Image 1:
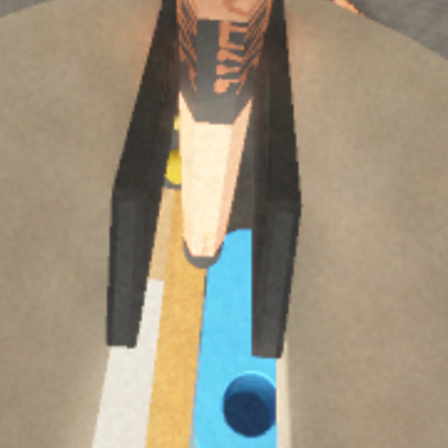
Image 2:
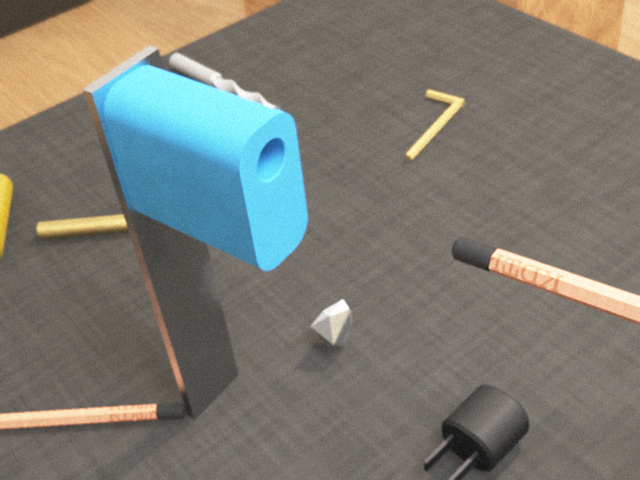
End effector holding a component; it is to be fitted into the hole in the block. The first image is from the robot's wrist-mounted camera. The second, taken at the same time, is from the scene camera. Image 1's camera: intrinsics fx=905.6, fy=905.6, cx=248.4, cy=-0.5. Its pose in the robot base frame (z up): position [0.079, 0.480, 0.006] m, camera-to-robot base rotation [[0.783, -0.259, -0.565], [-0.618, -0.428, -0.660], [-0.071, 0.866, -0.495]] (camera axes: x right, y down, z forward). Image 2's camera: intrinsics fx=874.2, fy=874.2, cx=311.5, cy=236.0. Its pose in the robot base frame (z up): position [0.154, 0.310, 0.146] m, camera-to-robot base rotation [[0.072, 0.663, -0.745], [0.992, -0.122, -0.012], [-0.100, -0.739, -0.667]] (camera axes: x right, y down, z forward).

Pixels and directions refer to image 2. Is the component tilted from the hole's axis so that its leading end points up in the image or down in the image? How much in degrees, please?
2° down

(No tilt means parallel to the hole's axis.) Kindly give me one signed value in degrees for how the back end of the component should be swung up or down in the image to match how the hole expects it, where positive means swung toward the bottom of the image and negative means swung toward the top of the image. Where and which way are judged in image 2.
+2°

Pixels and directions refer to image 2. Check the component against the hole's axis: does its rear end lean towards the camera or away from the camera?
Towards

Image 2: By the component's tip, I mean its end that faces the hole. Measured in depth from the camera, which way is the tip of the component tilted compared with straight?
Away from the camera

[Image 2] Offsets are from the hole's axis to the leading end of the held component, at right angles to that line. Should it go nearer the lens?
Yes

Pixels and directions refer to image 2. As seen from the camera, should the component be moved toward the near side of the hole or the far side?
near

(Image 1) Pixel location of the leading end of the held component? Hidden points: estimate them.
(202, 249)

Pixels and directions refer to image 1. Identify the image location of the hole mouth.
(251, 403)

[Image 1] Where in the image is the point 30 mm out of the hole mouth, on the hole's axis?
(258, 388)

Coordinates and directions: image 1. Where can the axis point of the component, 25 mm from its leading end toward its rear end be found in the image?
(204, 223)

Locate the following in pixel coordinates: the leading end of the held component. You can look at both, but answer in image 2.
(456, 247)

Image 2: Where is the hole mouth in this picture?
(271, 160)

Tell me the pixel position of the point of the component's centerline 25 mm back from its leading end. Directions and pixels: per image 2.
(531, 273)

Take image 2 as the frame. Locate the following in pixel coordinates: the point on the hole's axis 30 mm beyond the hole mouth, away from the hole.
(350, 190)

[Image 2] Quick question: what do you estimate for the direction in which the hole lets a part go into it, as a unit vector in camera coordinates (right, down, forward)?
[-0.80, -0.34, 0.50]

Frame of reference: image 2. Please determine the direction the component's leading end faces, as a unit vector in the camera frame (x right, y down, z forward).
[-0.77, -0.29, 0.56]

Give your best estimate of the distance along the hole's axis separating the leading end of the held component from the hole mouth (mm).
58

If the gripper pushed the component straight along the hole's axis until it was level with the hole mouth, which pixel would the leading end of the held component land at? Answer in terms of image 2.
(304, 187)

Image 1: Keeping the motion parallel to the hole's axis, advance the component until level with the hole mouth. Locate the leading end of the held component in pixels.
(202, 308)

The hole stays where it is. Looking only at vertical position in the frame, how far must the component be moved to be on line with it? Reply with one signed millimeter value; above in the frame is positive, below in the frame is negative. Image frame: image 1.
-22 mm

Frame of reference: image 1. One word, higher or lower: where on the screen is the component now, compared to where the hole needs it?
higher
